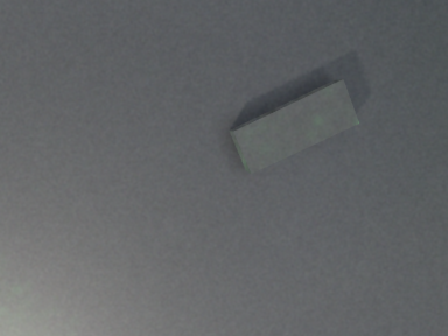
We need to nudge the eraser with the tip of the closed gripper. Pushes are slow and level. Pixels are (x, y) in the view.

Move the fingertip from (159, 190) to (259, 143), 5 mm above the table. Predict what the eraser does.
It slides along with almost no turn.
